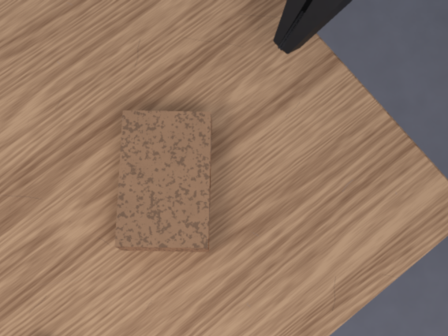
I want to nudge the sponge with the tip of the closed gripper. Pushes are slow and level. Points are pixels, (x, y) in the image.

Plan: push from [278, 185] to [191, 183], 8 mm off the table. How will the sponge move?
It slides along with almost no turn.
